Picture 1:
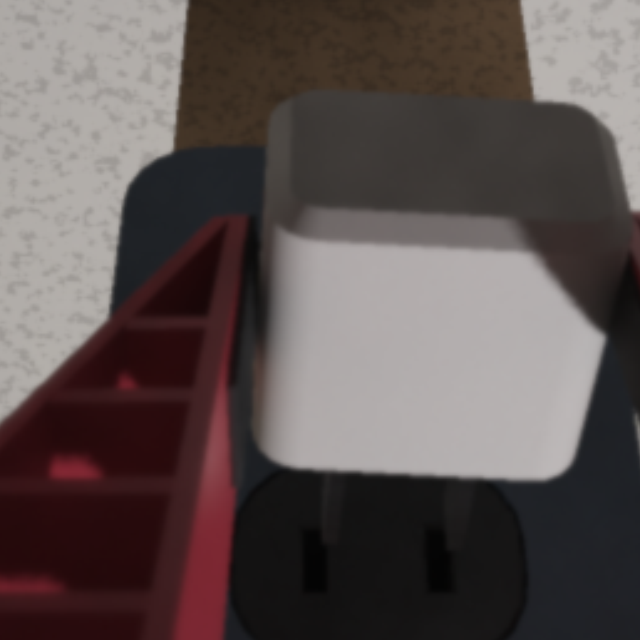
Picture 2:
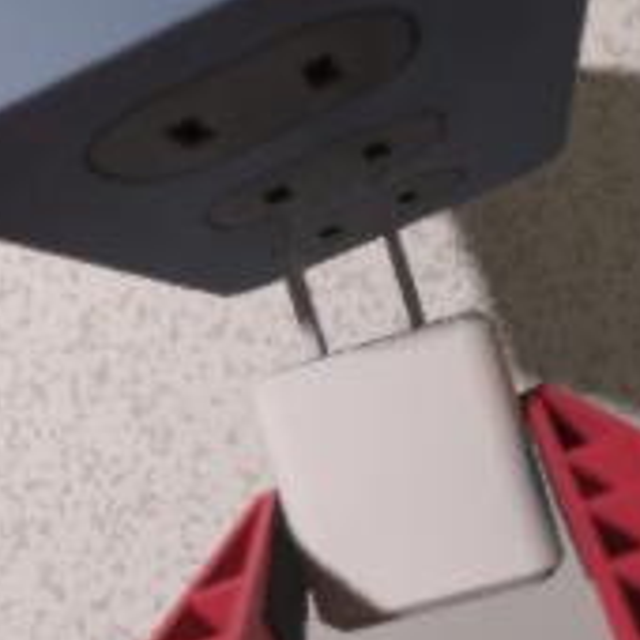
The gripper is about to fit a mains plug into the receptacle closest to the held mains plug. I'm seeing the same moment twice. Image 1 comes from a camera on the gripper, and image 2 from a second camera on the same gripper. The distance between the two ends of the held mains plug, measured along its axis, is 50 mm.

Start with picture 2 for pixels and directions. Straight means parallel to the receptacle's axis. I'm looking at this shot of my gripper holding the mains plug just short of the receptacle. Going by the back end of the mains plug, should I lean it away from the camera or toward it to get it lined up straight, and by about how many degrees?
Toward the camera, 5.6°
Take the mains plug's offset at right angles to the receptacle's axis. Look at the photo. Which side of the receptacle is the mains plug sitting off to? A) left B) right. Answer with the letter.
A
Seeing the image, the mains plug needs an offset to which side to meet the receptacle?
The right
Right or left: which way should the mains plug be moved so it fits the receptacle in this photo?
right
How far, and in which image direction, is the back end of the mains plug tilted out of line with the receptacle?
4.8° to the left
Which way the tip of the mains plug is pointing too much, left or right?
It points too much to the right.
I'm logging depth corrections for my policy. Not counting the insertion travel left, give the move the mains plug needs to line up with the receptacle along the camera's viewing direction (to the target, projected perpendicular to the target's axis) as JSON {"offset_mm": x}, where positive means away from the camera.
{"offset_mm": -3.0}
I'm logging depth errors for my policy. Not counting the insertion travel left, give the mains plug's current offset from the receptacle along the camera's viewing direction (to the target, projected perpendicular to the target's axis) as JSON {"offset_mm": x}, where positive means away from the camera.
{"offset_mm": 3.0}
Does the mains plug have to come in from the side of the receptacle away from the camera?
Yes
